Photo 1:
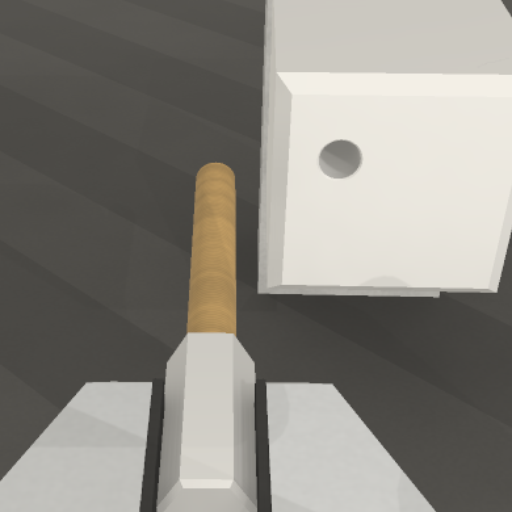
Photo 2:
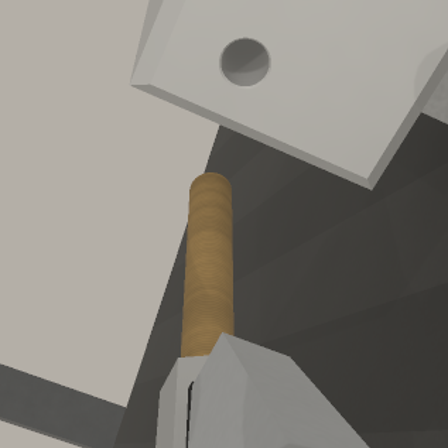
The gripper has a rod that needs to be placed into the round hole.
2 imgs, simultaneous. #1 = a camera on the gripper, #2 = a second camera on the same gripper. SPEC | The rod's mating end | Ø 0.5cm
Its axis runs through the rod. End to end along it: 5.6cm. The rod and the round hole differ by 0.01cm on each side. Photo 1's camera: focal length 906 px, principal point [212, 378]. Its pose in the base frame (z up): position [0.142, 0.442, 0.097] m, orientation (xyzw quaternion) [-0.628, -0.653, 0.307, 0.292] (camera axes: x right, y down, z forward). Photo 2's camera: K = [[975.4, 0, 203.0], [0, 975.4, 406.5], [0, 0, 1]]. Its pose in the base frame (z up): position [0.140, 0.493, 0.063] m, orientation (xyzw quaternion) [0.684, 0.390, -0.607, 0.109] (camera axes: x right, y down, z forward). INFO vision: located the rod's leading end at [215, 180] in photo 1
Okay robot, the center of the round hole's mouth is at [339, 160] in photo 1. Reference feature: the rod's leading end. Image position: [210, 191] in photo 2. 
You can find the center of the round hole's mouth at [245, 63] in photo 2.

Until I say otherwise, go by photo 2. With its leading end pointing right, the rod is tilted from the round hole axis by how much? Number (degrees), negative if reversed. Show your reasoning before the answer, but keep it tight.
Leading end at [210, 191]
30 mm back along its center line: [207, 344]
If it were straight, that would be at [199, 348]
The difference has a component of 8.0 px right
At about 10.41 px/mm, that's 8.0 / 10.41 = 0.8 mm
Its back end leans asin(0.8 / 30) = 2° that way, so its leading end points left
Answer: -2
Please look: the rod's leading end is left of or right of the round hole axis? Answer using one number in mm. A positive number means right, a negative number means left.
-3.2
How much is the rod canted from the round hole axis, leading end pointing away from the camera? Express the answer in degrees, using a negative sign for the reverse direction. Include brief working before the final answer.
If it were straight, the rod would be seen about 29° from end-on
It's seen about 28° from end-on
Its back end leans 29 - 28 = 1° towards the camera, so its leading end points away from the camera
Answer: 1
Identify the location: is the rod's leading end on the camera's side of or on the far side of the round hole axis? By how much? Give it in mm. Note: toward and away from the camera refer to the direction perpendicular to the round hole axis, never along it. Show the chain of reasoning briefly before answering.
Photo 2: leading end at [210, 191], round hole at [245, 63]
Photo 1: leading end at [215, 180], round hole at [339, 160]
Let g be the gap along the axis, d the offset away from photo 2's camera, and s the offset to the right in photo 2
s ≈ -3.2 mm
In photo 2 it looks 14.4 mm out along the axis: 0.38 g + 0.92 d + 0.03 s = 14.4
In photo 1 it looks -15.9 mm across the axis (right is positive): -0.99 d + 0.17 s = -15.9
Solving: g = 0.6 mm, d = 15.5 mm
Answer: Far side, 15.5 mm
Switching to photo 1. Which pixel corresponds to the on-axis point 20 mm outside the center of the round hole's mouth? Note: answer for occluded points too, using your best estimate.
[351, 244]
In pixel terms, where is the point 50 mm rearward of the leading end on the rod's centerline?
[208, 461]
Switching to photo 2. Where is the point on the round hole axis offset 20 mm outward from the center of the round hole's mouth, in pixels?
[243, 150]
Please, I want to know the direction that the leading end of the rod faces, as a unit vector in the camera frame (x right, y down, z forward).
[0.02, -0.65, 0.76]
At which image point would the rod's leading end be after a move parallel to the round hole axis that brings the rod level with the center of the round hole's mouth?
[210, 190]
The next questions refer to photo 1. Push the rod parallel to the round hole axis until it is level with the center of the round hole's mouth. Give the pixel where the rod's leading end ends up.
[215, 179]
